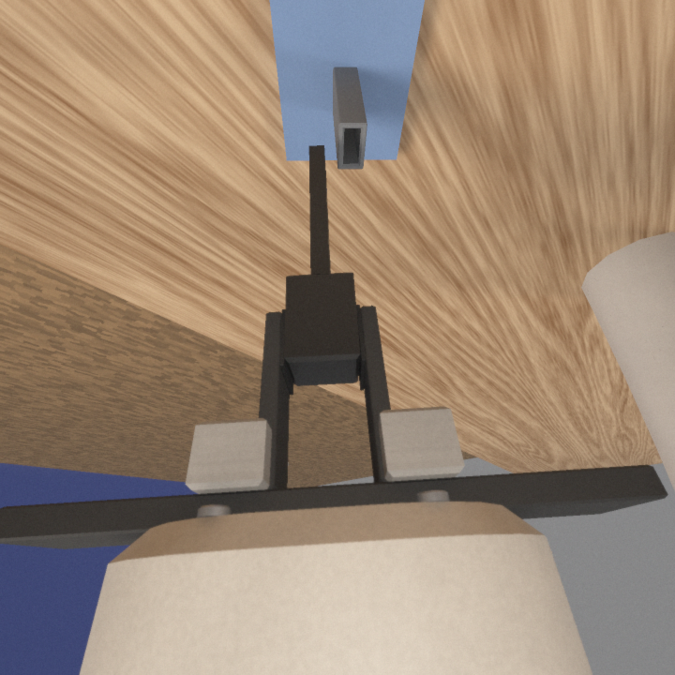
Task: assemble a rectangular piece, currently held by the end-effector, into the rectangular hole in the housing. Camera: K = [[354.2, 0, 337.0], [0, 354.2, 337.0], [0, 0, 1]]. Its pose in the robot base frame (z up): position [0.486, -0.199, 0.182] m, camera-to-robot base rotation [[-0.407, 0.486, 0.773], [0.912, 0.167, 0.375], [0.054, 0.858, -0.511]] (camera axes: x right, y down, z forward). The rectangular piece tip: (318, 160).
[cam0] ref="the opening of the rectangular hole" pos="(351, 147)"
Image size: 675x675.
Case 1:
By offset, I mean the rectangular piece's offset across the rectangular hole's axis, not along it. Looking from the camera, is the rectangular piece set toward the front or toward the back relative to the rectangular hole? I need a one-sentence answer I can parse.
It is set toward the back.

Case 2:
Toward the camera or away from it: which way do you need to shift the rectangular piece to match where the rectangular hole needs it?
Toward

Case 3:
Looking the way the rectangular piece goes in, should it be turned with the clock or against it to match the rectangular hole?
With it

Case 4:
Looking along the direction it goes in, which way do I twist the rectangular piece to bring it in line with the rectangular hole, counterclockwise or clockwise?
Twist it 3° clockwise.

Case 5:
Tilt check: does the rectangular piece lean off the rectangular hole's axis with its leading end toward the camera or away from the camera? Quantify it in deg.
toward, 3°

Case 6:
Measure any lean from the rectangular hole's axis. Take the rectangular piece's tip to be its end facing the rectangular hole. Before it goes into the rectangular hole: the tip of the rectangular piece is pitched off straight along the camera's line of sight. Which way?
Toward the lens

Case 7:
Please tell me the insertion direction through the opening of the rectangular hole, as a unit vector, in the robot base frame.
[0.00, 0.00, -1.00]

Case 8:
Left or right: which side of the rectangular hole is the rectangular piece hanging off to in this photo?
left

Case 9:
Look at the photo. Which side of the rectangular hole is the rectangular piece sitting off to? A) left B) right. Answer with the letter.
A

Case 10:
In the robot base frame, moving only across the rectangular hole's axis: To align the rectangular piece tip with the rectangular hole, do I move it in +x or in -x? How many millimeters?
-x, 7.2 mm

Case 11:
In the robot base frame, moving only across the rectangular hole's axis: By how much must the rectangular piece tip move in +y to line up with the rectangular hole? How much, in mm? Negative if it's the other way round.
11.1

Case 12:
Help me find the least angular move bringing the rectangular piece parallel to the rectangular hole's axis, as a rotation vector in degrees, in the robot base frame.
[1, -3, 0]

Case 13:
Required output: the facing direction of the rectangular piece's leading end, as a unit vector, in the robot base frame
[-0.05, -0.01, -1.00]

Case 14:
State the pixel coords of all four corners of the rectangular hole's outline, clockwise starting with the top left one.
(344, 129), (361, 129), (358, 164), (343, 164)

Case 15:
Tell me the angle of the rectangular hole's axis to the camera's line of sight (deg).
31°

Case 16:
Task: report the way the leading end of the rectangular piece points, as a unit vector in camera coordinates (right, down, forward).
[-0.05, -0.88, 0.47]

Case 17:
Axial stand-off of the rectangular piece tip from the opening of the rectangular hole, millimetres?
4.2 mm

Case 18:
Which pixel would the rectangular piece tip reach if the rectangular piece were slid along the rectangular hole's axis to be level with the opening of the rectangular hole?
(317, 154)

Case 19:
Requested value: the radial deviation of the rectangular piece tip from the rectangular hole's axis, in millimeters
13.2 mm
